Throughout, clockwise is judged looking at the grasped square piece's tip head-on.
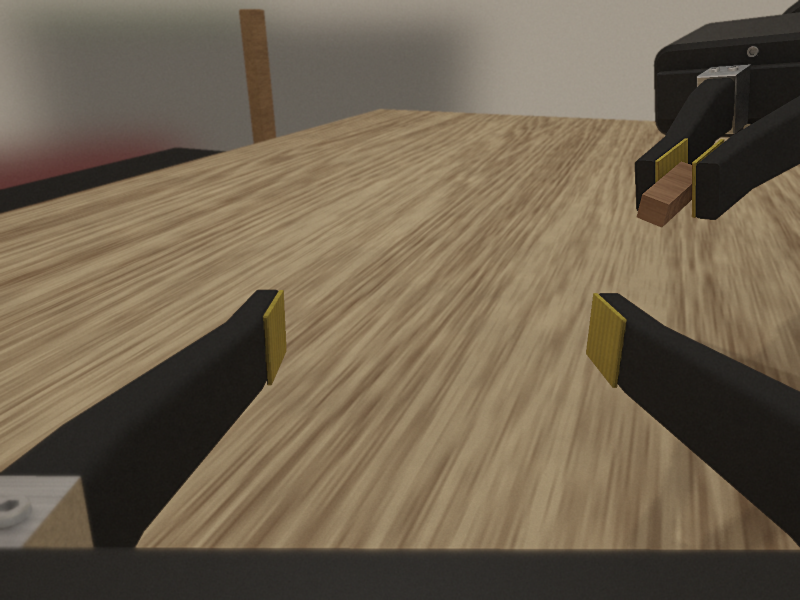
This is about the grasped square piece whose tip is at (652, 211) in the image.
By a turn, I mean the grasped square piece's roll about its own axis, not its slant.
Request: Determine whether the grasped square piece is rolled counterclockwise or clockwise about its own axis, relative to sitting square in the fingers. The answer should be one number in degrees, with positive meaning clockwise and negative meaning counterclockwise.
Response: 17
